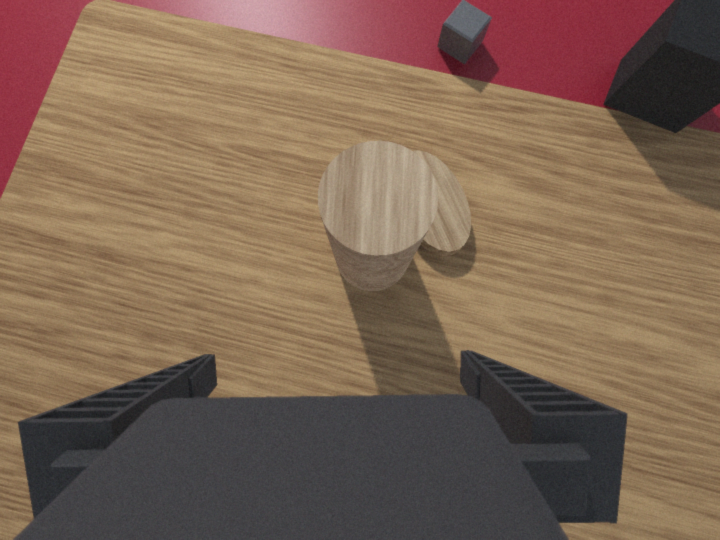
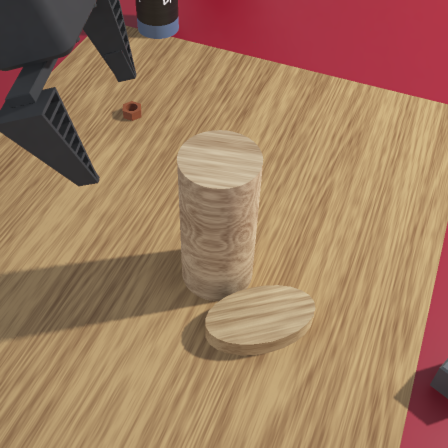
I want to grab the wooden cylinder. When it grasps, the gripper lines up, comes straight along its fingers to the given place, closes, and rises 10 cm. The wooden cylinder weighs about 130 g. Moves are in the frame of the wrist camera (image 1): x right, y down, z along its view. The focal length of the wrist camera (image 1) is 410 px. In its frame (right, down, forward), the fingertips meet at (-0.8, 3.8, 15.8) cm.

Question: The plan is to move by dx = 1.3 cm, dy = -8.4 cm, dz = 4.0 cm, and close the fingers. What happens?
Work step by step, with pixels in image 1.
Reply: Open fingertips: (273, 175) and (467, 172)
Their height above the table: 8.9 cm
Way in: clear.
The fingers overlap it by 2.6 cm from their tips.
Width at the pads: 4.8 cm
Once gripped, the pads press on it about 15° from head-on.
Weight: about 130 g
Center of mass: (374, 232)
The pads can hold that.
Answer: It's held firmly, and lifts cleanly.

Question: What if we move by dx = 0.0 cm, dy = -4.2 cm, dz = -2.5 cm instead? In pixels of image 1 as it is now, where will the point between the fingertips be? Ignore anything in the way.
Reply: (333, 257)

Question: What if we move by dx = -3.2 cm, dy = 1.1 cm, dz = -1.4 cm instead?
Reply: (245, 407)
